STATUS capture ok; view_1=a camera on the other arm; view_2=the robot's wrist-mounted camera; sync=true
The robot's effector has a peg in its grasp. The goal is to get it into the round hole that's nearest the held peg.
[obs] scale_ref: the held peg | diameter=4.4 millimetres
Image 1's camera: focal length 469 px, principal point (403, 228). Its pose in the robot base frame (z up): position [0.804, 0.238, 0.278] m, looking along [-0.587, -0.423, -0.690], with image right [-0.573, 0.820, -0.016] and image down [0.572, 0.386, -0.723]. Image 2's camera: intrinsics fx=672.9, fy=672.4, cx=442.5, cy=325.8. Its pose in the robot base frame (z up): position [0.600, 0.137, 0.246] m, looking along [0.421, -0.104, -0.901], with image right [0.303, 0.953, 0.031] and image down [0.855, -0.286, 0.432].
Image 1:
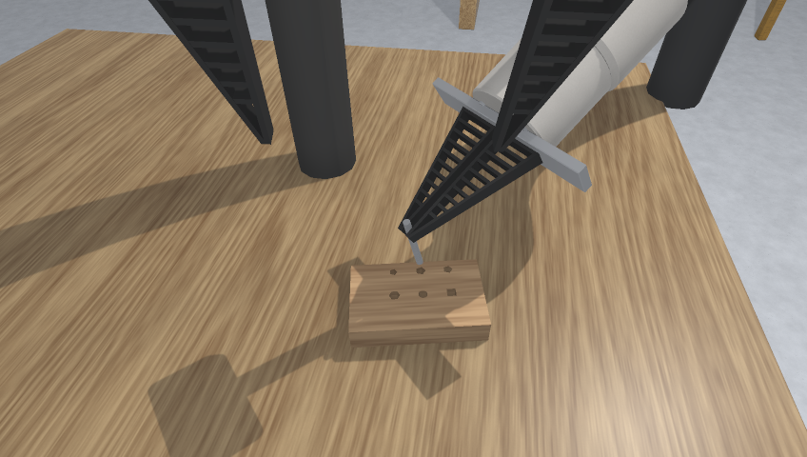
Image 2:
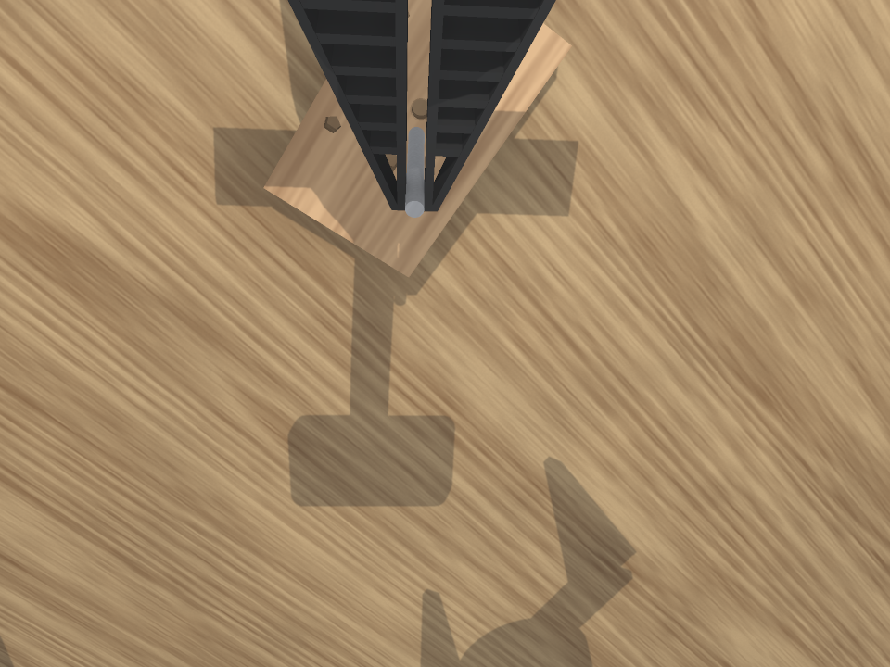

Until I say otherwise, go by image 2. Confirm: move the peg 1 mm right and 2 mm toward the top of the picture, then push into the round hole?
No. Swing the peg's back end 14 degrees toward the top of the picture, pivoting on its tip. Then make that move, and slide it straight in.
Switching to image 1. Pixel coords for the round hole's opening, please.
(423, 293)
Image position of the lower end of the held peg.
(419, 262)
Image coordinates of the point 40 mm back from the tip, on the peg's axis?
(407, 224)
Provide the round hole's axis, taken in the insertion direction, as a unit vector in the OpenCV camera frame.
[0.02, 0.72, 0.69]
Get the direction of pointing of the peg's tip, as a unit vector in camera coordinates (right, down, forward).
[0.21, 0.61, 0.77]
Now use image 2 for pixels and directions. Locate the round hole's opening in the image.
(421, 109)
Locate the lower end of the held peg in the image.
(416, 134)
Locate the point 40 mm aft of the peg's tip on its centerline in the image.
(414, 204)
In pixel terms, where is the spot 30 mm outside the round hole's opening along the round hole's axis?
(421, 124)
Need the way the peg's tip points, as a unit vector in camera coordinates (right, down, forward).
[-0.02, -0.63, 0.77]
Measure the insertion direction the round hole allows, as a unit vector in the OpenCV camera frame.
[-0.03, -0.43, 0.90]
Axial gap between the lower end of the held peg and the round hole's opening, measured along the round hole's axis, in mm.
33 mm
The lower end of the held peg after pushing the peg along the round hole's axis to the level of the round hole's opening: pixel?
(416, 116)
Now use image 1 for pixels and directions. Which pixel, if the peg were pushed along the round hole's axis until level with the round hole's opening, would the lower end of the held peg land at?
(419, 294)
